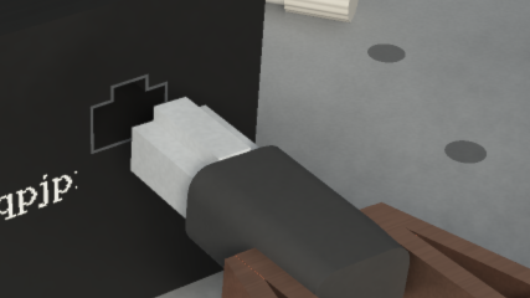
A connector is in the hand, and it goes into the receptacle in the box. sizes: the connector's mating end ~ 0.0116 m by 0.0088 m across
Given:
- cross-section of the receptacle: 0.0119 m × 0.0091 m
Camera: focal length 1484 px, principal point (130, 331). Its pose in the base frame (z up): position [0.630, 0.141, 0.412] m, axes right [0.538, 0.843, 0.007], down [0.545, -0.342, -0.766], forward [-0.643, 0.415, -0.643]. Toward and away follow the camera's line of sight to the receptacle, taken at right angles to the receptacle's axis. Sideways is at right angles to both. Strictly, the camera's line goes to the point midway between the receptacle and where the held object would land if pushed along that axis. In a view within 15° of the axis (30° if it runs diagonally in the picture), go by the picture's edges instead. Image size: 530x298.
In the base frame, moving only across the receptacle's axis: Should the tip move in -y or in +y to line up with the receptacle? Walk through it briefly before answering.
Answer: Move down in the image ≈ 1.3 mm, along [0.00, -0.75, -0.66]
Move away from the camera ≈ 3.7 mm, along [0.00, 0.66, -0.75]
y: 1.3 × -0.75 + 3.7 × 0.66 = 1.5 mm
Answer: +y
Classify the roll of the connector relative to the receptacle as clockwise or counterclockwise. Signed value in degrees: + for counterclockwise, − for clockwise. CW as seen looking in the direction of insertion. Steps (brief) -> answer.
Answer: Across its tip, its midline runs from (130, 148) to (202, 125)
Matched to the receptacle, that would run from (130, 149) to (202, 124)
So it's rolled about 2° clockwise
Answer: -2
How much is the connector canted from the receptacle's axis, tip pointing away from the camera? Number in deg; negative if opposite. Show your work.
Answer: If it were straight, the connector would be seen about 46° from end-on
It's seen about 46° from end-on
Its tail end leans 46 - 46 = 0°
Answer: 0
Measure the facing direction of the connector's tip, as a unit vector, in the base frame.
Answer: [-1.00, 0.00, 0.00]
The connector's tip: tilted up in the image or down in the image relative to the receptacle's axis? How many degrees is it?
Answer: 0 degrees
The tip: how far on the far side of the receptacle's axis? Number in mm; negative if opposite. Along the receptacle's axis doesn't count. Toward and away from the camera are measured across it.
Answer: -3.7
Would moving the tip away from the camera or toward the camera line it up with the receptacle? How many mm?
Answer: Away, 3.7 mm
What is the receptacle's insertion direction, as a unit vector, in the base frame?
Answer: [-1.00, 0.00, 0.00]
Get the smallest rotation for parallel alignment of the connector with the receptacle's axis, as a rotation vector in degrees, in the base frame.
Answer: [0, 0, 0]
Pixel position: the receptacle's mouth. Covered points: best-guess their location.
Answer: (129, 117)
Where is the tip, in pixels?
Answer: (167, 136)
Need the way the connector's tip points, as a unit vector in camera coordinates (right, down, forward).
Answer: [-0.54, -0.55, 0.64]
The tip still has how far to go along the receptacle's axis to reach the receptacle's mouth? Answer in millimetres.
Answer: 11.6 mm
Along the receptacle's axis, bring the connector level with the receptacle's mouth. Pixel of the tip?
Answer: (120, 98)
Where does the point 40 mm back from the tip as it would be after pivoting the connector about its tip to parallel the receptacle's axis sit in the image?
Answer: (357, 295)
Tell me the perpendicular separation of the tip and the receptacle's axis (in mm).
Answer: 3.9 mm
